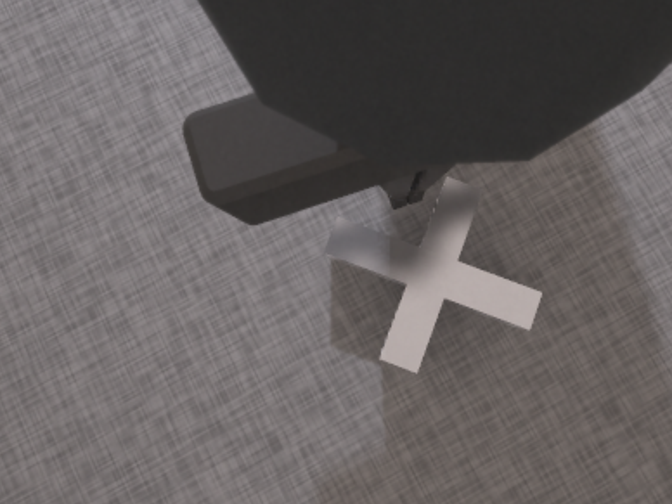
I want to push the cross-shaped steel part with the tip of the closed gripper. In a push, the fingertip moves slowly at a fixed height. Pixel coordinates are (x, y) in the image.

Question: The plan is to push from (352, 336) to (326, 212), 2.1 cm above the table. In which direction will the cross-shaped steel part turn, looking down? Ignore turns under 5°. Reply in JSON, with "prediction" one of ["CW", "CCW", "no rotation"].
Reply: {"prediction": "CW"}
